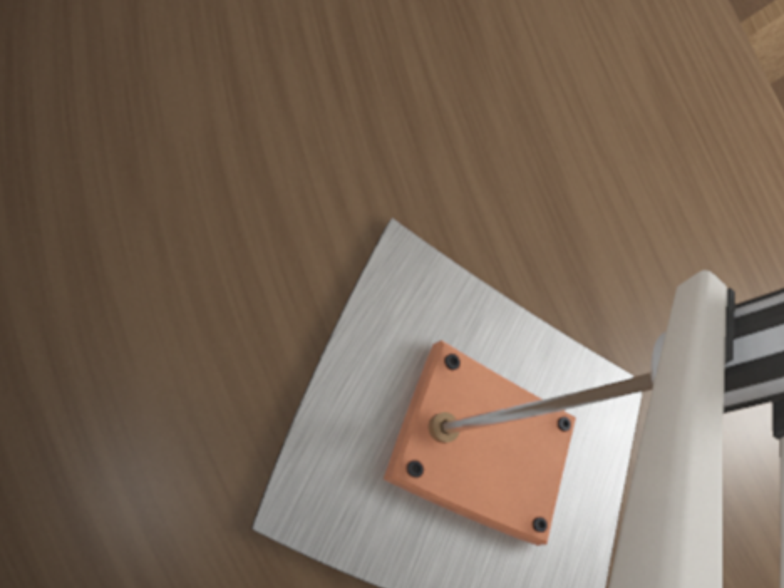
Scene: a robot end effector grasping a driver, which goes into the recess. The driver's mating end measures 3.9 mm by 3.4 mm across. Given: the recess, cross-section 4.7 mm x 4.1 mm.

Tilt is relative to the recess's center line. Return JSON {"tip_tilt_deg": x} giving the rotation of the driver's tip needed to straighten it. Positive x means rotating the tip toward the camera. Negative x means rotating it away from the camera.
{"tip_tilt_deg": -7.7}
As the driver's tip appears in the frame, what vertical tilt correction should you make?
Tip tilted down
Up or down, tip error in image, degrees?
Up 2.4°
